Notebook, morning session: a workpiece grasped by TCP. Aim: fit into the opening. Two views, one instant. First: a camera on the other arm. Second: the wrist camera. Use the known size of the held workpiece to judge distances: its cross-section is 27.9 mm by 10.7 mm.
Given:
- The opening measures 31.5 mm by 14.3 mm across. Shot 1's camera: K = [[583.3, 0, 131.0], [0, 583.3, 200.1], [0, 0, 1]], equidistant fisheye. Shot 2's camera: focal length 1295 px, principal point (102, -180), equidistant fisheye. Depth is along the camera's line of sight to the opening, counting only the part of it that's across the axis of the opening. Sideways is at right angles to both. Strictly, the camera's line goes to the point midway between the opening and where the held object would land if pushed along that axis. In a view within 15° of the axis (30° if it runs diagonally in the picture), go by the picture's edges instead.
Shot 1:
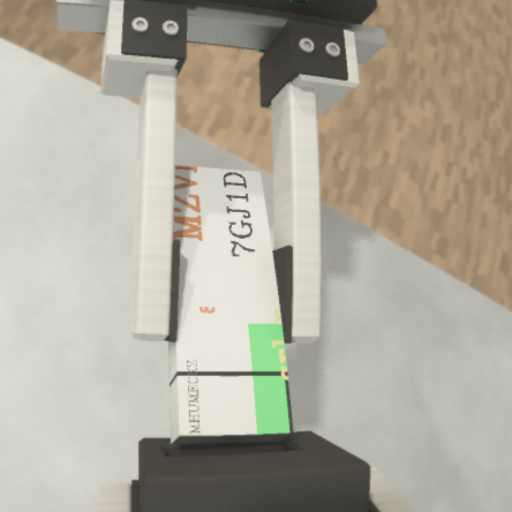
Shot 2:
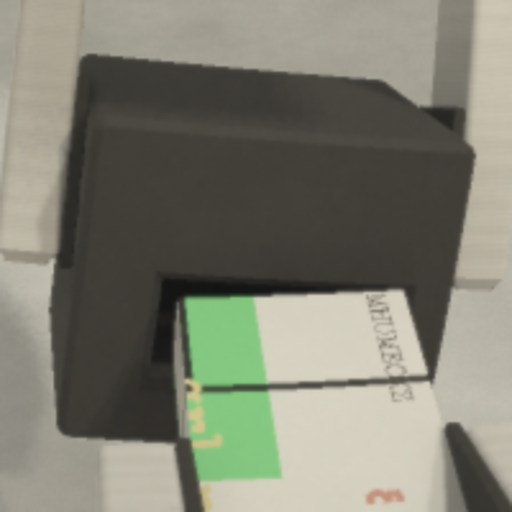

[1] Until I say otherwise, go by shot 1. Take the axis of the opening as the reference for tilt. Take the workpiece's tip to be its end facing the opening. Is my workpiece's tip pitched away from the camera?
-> No.
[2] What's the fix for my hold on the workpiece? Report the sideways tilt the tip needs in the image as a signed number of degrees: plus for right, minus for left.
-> -4°
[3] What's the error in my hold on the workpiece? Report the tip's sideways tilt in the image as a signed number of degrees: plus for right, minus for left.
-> 4°
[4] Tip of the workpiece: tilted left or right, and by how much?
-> Right by 4°
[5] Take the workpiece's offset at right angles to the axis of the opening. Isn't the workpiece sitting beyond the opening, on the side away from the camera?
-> No
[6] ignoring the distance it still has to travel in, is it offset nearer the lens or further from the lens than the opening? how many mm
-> nearer the lens, 3.1 mm
